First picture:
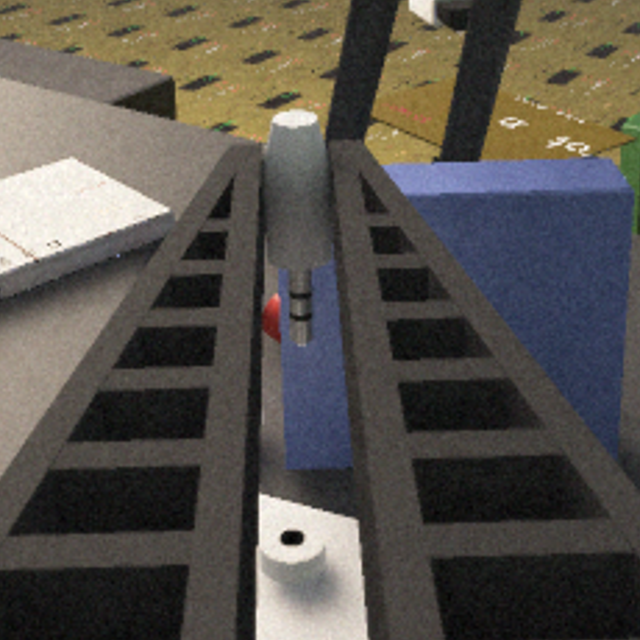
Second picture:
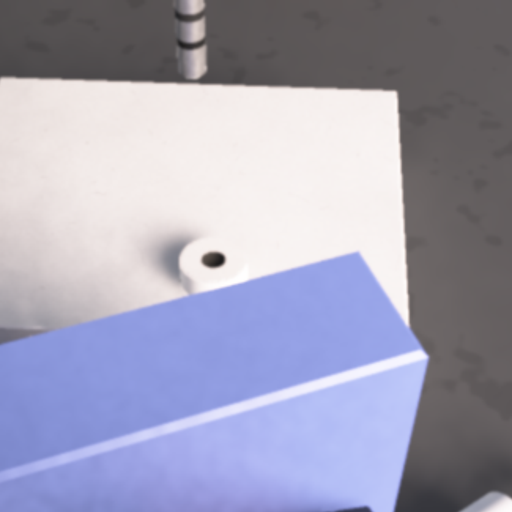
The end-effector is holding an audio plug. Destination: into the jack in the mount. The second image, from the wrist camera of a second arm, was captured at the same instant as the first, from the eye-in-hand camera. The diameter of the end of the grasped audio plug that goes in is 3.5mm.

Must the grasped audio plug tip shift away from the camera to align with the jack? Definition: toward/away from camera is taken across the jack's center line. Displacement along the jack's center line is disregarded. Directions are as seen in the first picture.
No

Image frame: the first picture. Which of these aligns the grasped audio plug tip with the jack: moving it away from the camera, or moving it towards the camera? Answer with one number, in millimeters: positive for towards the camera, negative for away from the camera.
1.9

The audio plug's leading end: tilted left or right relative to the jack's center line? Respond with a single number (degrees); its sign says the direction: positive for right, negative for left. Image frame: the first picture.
0

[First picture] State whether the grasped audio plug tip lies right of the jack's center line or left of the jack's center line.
Right

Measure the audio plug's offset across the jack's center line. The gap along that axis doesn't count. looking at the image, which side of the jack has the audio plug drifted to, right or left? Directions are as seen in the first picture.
right
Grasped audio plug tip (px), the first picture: (302, 340)
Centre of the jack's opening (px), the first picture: (292, 538)
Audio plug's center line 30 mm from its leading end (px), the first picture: (295, 151)
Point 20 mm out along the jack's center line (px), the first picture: (288, 427)
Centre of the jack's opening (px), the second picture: (213, 259)
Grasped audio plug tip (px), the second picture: (192, 73)
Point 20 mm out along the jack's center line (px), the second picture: (209, 151)
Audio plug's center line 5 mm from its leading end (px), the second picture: (190, 36)
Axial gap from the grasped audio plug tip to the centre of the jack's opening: 33.6 mm
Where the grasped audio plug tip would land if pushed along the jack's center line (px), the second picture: (202, 272)
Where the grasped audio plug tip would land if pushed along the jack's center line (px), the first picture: (308, 529)
